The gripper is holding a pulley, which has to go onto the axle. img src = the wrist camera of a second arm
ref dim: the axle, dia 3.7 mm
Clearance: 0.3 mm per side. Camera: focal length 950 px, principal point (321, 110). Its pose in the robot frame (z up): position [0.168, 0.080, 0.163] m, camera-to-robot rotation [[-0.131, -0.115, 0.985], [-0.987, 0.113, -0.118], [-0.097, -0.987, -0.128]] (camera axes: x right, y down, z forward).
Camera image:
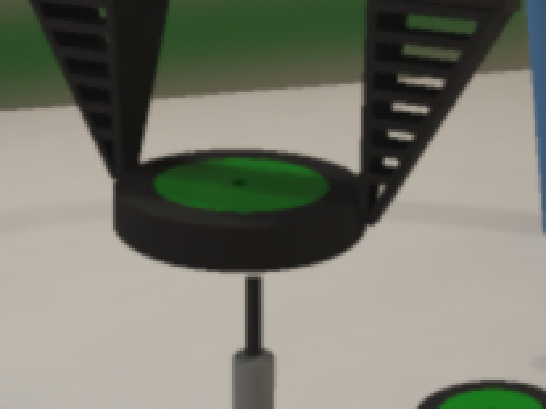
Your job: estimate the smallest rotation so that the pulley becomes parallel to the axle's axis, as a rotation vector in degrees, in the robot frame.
[-1, 6, 1]
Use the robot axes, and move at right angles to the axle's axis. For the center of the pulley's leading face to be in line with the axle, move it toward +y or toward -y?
-y
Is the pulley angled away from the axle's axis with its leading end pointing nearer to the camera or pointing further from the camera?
Further
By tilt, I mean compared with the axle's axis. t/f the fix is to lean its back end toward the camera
false
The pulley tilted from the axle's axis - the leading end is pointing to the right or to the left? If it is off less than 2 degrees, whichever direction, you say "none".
none
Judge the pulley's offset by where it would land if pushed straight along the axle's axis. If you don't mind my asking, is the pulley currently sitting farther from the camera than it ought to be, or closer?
closer
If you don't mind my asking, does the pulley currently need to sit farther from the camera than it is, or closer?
farther
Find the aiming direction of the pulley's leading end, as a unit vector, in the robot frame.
[0.12, 0.12, -0.99]
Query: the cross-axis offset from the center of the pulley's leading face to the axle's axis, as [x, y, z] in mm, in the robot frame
[6.3, -3.0, -0.3]
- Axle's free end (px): (253, 277)
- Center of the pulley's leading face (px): (241, 225)
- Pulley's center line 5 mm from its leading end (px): (241, 202)
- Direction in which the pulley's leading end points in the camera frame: [-0.04, 0.97, 0.23]
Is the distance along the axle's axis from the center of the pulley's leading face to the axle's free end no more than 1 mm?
No
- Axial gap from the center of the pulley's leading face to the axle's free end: 13.5 mm
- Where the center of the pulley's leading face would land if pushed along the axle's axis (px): (241, 286)
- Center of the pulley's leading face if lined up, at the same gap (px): (253, 218)
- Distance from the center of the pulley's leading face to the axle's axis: 7.0 mm
